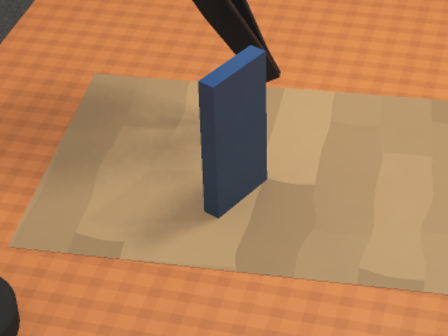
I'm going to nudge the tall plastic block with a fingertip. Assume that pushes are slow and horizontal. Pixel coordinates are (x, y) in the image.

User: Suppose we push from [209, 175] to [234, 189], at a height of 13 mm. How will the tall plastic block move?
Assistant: It slides, and turns counterclockwise by about 35° (seen from above).
